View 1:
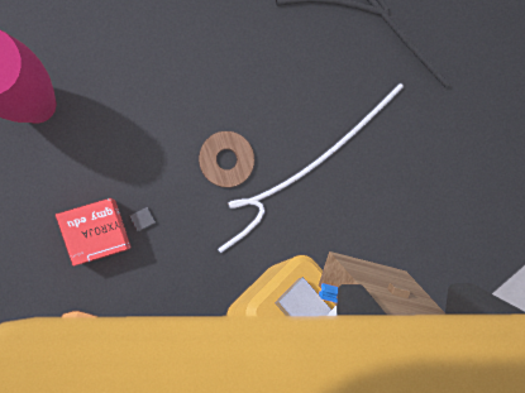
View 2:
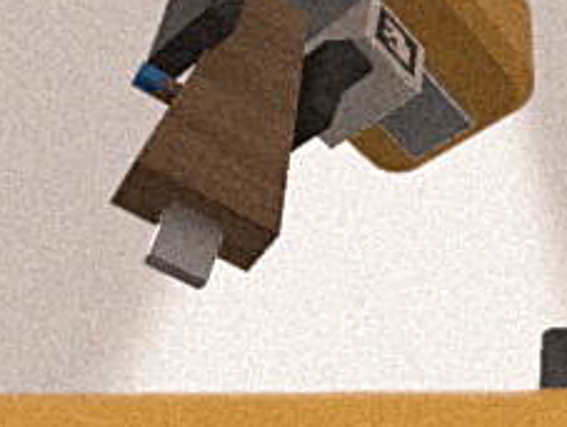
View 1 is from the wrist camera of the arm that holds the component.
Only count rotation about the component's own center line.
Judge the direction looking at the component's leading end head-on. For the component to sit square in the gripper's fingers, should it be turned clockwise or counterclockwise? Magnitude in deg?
15 deg clockwise
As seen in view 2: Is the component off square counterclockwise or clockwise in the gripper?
counterclockwise
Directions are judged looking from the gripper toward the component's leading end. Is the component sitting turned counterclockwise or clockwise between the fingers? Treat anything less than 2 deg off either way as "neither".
clockwise
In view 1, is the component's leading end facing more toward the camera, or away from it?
away
